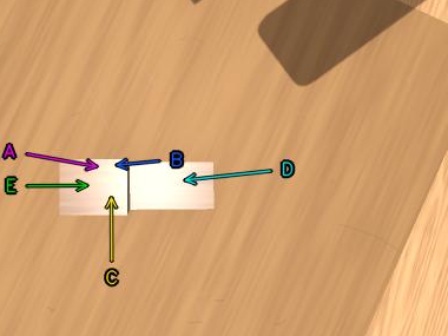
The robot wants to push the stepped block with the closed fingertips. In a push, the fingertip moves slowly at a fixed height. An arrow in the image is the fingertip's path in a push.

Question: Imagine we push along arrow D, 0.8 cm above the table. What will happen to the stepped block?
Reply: It slides along with almost no turn.
